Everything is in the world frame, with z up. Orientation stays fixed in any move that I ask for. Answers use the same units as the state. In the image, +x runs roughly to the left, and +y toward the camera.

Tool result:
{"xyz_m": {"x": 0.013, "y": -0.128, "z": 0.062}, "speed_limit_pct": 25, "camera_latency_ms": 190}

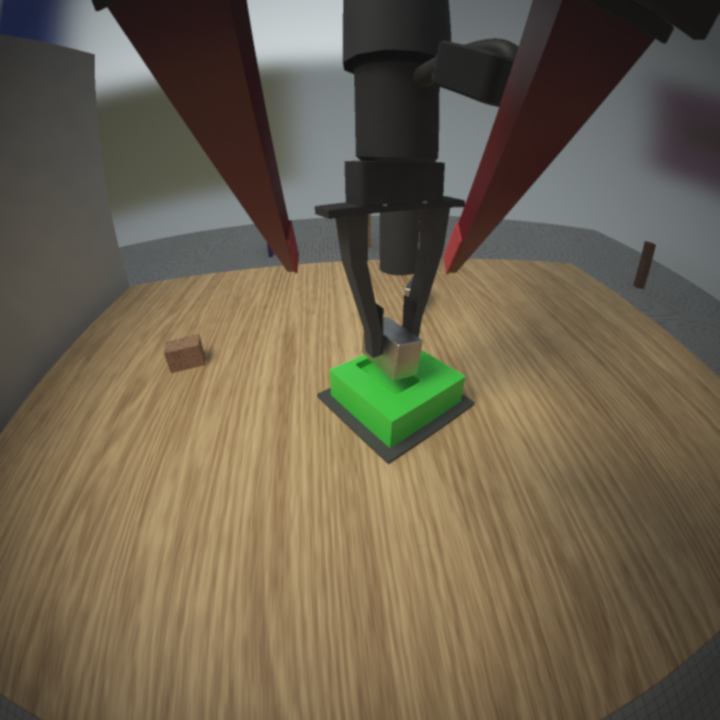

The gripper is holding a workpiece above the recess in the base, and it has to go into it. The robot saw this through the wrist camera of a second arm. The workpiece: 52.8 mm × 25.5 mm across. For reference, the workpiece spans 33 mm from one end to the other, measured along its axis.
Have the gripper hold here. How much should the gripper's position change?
{"x": 0.000, "y": 0.000, "z": 0.000}
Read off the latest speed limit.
25%
